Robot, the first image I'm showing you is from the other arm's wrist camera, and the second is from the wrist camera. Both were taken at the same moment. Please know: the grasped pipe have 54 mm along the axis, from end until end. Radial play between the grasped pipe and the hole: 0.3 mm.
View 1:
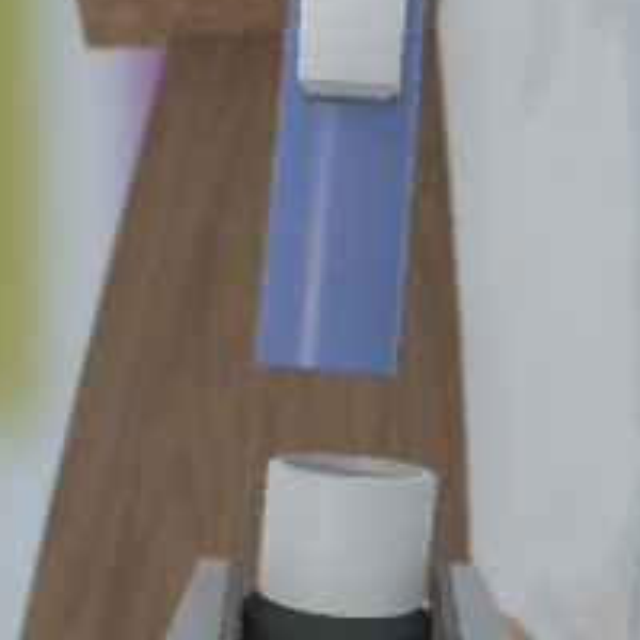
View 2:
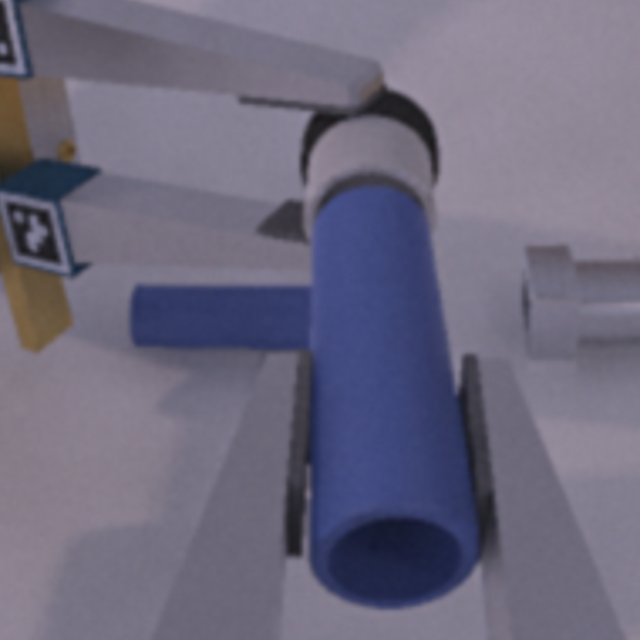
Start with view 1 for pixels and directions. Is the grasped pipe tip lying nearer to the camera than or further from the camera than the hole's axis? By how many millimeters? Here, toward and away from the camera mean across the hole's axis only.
0.3 mm further
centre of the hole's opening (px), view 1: (352,466)
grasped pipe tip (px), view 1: (324,369)
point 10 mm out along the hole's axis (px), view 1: (361,376)
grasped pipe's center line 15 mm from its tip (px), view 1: (337,234)
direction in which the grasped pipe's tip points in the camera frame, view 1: [-0.09, 0.99, -0.04]
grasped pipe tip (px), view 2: (371,237)
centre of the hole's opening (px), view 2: (370,222)
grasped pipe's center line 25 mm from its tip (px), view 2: (380,360)
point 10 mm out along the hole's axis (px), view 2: (370,262)
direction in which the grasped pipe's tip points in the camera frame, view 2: [0.01, -0.43, 0.90]
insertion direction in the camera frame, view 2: [0.05, -0.43, 0.90]
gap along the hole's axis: 10.4 mm
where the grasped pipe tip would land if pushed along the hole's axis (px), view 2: (371,197)
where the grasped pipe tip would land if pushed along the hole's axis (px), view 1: (316,462)
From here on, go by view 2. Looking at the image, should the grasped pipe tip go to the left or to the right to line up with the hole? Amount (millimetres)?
0.1 mm left
